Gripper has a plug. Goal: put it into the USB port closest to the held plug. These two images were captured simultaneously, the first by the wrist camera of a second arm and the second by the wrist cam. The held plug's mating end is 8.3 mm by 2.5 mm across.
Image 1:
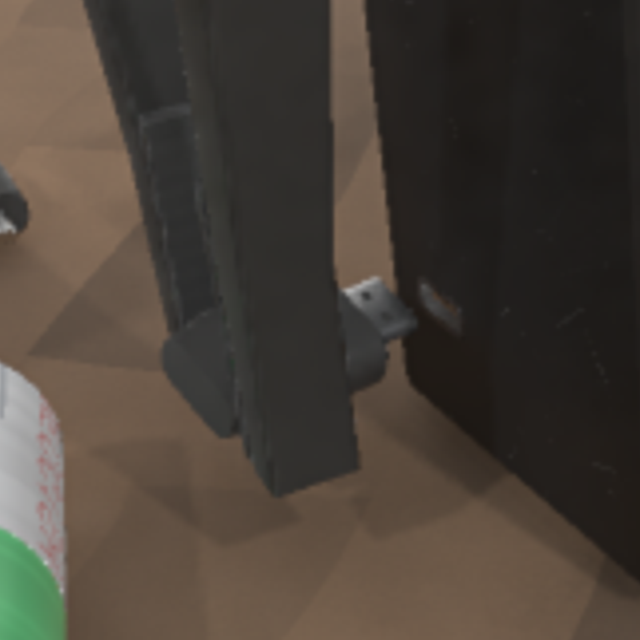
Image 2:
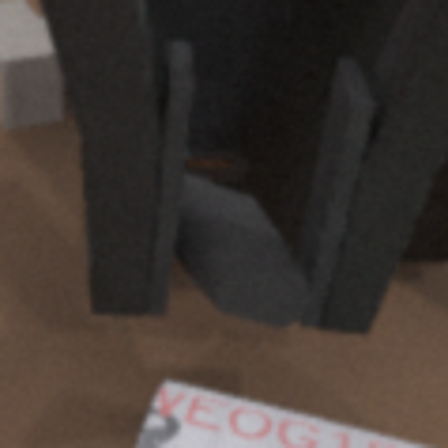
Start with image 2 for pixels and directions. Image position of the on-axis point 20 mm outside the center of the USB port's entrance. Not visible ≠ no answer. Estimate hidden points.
(233, 254)
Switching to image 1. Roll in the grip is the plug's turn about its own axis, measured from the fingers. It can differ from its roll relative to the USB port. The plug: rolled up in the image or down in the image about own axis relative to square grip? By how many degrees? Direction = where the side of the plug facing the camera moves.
23° down
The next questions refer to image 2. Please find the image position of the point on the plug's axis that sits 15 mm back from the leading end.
(226, 241)
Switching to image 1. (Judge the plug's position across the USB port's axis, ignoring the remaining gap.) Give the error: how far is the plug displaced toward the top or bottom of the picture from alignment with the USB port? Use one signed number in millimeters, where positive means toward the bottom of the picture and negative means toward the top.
-2 mm
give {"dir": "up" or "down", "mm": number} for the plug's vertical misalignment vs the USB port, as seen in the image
{"dir": "up", "mm": 2}
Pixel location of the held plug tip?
(396, 304)
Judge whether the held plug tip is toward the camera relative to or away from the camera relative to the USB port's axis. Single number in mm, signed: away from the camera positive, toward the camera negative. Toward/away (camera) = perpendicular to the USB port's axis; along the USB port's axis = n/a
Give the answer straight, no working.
3
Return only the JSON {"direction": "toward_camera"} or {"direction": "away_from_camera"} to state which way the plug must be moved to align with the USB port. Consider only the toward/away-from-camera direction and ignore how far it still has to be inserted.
{"direction": "toward_camera"}
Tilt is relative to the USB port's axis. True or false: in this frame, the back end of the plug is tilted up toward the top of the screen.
False
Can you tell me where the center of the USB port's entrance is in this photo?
(440, 307)
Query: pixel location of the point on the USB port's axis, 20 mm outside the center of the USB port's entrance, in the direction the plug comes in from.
(278, 362)
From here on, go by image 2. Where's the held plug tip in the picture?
(187, 181)
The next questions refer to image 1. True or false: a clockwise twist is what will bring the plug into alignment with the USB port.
False
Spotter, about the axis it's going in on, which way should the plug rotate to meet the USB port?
Counterclockwise
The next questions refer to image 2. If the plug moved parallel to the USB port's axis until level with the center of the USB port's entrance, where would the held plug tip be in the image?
(184, 167)
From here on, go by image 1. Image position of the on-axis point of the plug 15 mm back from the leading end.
(290, 348)
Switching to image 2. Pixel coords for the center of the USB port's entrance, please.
(211, 167)
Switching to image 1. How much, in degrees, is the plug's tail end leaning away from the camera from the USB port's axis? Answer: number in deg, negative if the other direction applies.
-12
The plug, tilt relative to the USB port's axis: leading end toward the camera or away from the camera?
away
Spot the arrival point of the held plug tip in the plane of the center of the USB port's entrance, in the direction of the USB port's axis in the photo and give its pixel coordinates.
(423, 294)
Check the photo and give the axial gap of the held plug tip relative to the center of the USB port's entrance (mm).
4
